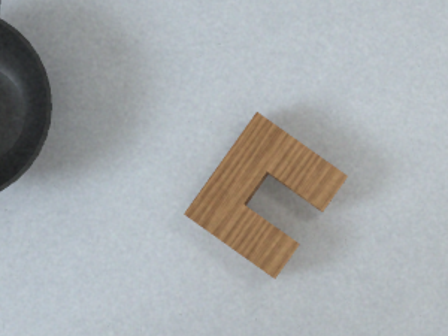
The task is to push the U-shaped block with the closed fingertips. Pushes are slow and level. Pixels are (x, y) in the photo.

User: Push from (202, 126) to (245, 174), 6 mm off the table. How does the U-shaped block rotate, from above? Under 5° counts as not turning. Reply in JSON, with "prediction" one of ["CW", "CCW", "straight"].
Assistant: {"prediction": "straight"}
